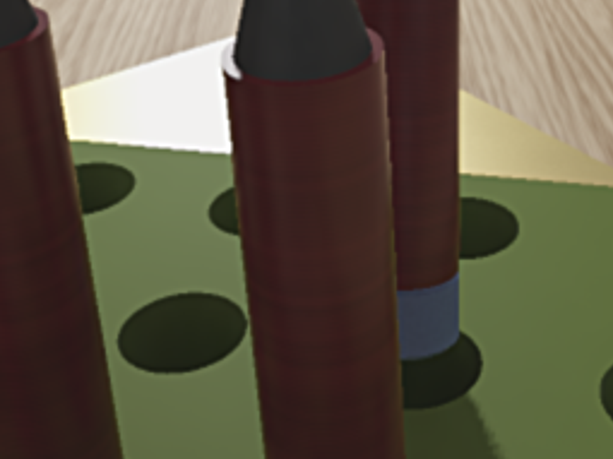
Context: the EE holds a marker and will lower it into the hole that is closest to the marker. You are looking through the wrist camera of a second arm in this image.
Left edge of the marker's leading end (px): (355, 337)
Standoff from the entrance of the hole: 5.4 mm
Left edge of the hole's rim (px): (345, 364)
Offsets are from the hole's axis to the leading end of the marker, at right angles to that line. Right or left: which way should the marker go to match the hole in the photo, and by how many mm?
Right, 1.3 mm
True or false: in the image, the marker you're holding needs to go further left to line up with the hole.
False
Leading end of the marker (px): (403, 336)
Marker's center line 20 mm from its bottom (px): (402, 206)
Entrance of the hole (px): (413, 362)
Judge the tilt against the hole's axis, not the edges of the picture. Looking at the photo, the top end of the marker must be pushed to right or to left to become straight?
left
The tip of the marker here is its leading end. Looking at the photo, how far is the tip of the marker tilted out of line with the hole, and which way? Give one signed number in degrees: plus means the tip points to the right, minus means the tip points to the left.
-2°
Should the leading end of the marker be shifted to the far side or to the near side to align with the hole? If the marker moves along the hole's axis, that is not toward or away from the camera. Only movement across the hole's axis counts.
Far side
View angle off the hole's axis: 51 degrees
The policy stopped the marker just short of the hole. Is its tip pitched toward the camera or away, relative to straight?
Its tip is pitched toward the camera.
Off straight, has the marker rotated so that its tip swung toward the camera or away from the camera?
Toward the camera
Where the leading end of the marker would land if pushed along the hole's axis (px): (405, 366)
